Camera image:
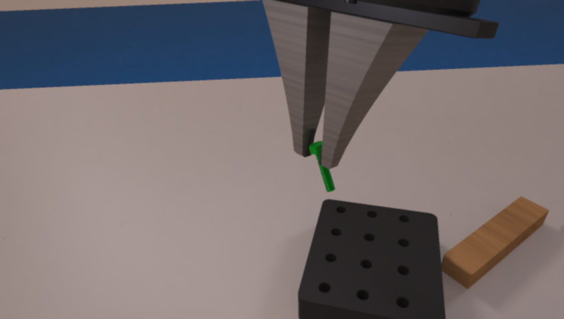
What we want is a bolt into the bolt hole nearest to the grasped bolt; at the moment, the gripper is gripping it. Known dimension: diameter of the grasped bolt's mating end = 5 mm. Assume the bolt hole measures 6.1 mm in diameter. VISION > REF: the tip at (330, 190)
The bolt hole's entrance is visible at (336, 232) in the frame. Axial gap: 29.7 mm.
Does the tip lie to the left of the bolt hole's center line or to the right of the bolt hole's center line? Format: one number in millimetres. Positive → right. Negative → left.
-4

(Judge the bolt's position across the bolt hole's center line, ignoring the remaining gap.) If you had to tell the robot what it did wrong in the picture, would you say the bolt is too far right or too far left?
I'd say it's too far left.

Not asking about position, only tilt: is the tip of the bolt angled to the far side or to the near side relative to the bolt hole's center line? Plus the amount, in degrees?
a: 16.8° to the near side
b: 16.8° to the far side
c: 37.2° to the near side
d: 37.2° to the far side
a

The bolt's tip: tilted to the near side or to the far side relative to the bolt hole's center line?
Near side

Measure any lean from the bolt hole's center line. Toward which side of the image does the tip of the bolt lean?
Right

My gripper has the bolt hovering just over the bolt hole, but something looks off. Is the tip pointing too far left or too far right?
Too far right.
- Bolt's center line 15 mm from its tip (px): (322, 163)
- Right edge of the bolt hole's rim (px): (341, 232)
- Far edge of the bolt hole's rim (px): (336, 228)
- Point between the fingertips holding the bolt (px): (314, 160)
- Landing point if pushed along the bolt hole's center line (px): (329, 231)
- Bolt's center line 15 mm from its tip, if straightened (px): (332, 166)
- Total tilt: 24.8°
